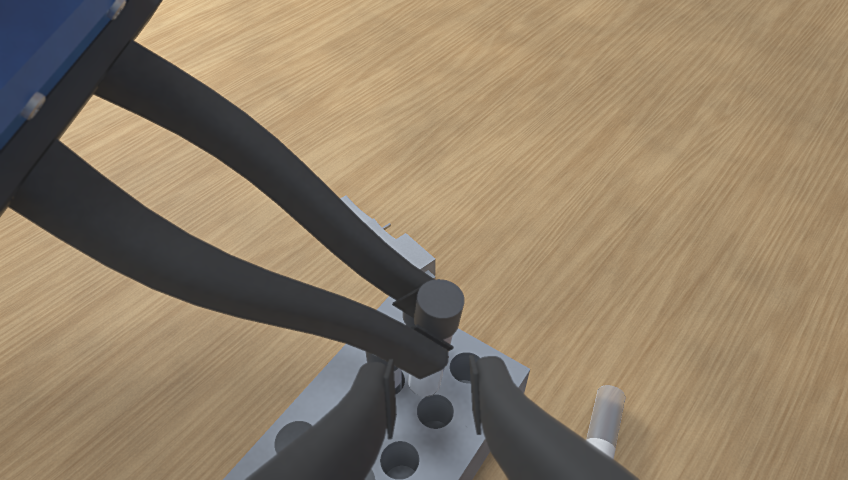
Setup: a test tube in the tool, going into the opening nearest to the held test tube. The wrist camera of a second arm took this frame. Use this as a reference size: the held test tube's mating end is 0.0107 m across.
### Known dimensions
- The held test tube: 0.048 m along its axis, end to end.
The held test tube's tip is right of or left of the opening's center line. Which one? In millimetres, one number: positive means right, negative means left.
-3.9
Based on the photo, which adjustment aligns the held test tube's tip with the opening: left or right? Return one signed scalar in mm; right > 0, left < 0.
3.9
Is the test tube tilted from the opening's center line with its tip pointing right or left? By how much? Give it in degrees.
5° left
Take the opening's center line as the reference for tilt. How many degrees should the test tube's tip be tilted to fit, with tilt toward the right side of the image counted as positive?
5°
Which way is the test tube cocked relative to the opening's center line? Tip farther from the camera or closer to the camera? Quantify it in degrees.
1° farther
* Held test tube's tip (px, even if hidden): (424, 383)
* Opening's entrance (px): (435, 411)
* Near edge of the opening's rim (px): (435, 428)
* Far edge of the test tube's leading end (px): (424, 370)
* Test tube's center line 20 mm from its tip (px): (430, 351)
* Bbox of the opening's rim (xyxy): [416, 394, 453, 428]
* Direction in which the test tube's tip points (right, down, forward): [-0.09, 0.65, 0.75]
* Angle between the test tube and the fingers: 52°
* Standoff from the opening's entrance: 19.6 mm
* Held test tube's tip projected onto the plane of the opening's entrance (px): (424, 410)
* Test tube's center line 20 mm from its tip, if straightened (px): (424, 350)
